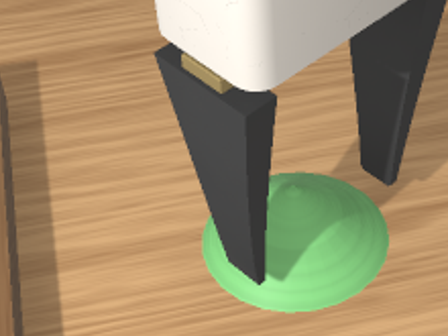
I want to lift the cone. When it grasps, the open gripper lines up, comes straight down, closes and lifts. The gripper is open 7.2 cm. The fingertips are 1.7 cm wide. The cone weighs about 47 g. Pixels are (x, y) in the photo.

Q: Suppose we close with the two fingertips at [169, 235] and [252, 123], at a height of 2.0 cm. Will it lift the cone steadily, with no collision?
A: No
